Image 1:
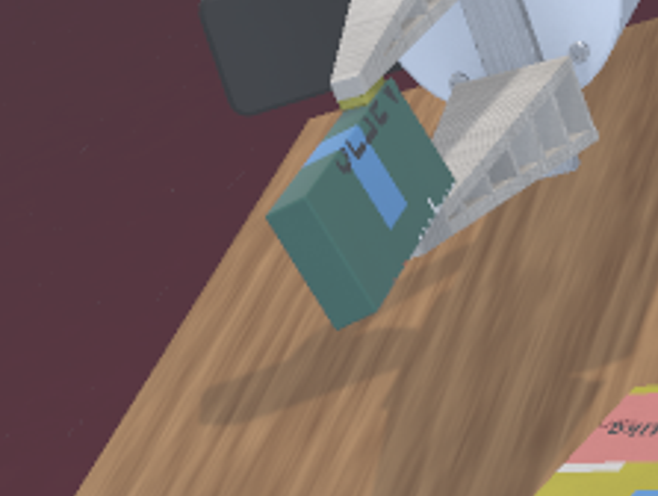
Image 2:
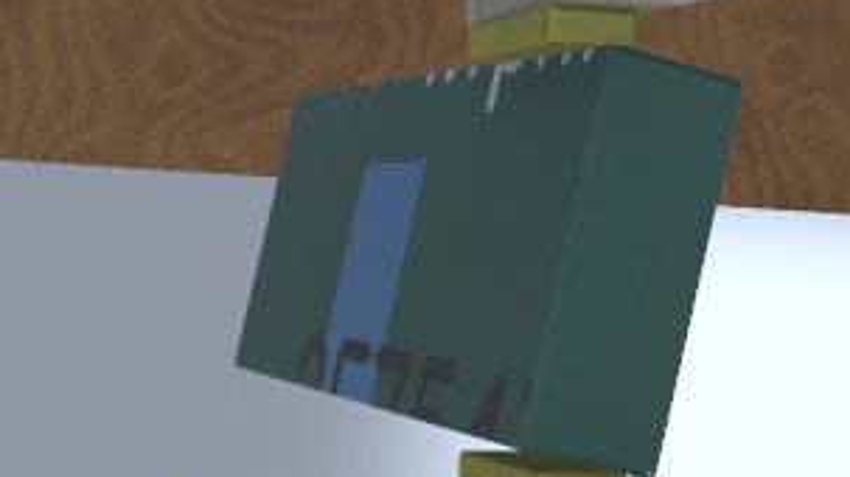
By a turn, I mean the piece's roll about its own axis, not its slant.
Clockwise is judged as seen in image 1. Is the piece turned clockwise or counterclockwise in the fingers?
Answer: counterclockwise
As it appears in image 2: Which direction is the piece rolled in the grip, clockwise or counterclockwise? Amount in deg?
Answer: clockwise, 12.1 degrees
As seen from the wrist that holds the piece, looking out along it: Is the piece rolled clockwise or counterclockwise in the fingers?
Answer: clockwise
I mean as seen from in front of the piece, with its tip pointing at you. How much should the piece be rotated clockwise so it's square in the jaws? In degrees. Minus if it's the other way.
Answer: 12.1
